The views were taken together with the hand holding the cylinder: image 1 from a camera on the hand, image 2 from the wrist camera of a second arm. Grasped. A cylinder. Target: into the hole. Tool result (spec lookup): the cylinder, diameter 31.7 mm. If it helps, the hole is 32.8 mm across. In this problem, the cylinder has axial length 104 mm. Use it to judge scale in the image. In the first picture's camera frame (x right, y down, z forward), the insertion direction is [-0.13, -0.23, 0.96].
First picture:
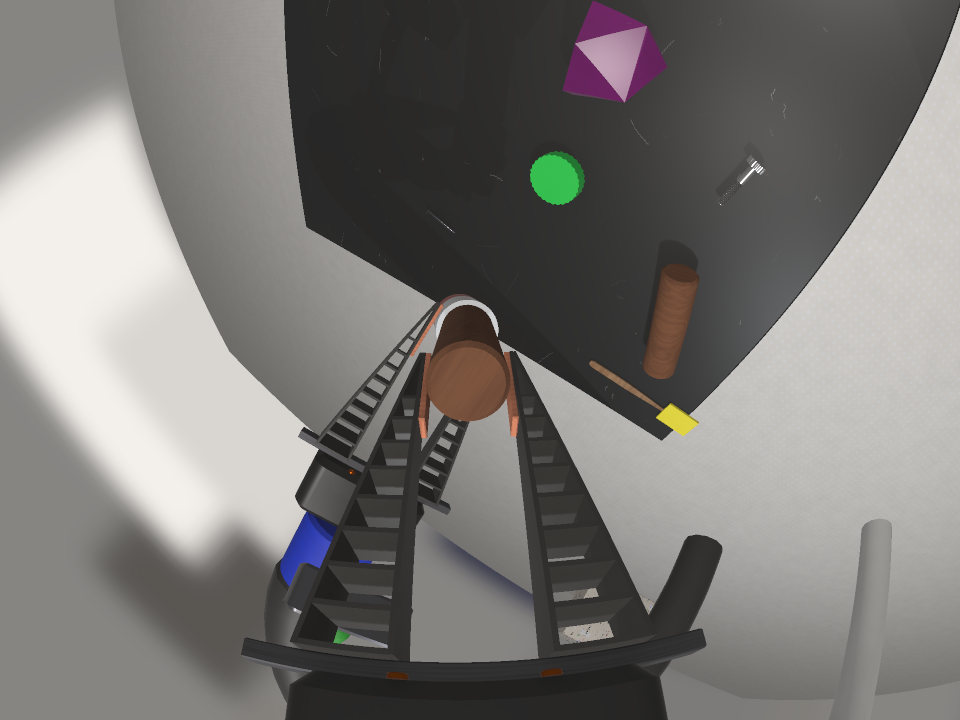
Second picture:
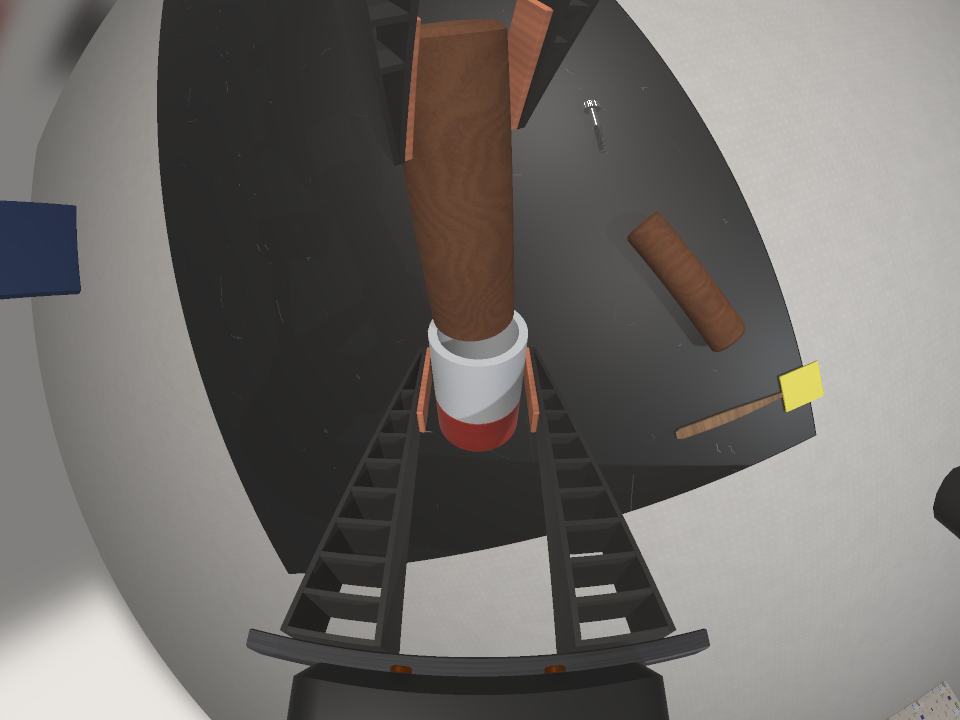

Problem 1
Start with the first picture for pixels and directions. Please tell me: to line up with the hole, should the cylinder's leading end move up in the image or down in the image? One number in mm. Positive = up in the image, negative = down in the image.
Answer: -2
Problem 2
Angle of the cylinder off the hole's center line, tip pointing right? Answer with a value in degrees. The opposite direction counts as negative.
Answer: 6
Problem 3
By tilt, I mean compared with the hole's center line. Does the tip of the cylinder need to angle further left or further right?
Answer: Further left
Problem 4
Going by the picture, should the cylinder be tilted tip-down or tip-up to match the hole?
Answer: tip-down
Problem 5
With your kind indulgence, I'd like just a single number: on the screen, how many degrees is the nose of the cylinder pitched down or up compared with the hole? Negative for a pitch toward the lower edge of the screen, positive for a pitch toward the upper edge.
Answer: +2°
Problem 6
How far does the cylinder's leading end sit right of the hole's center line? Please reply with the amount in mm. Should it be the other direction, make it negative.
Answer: -1
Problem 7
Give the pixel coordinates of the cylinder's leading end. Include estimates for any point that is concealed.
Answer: [467, 329]
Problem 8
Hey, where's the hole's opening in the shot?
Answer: [467, 331]
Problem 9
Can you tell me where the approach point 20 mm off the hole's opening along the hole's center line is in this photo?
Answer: [471, 336]
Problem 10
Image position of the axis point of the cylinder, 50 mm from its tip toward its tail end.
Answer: [467, 348]
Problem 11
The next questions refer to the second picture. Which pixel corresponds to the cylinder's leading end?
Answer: [473, 314]
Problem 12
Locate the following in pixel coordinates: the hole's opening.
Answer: [478, 329]
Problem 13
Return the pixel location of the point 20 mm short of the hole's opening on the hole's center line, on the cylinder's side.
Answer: [478, 289]
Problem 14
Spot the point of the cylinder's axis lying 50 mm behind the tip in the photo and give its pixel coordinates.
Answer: [461, 200]
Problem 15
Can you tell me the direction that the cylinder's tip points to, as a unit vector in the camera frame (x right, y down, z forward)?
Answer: [0.07, 0.62, 0.78]
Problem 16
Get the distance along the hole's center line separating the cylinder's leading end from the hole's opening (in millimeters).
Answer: 7 mm
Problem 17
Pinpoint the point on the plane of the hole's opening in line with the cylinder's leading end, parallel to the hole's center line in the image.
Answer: [473, 327]
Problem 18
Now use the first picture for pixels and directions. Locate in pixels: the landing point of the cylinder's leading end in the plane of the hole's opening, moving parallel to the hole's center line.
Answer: [466, 328]
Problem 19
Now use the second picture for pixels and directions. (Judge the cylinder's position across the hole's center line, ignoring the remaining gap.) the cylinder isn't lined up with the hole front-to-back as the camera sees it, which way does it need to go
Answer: forward, toward the camera
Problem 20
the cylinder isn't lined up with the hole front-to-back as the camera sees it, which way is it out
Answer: back, away from the camera
